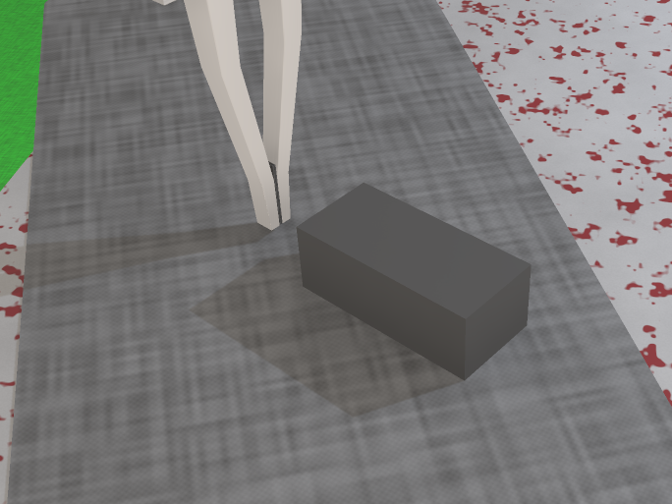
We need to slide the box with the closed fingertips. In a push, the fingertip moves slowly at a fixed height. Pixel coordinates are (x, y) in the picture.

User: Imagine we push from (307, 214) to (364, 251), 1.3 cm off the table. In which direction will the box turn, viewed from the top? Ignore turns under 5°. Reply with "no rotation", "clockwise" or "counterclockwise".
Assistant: no rotation
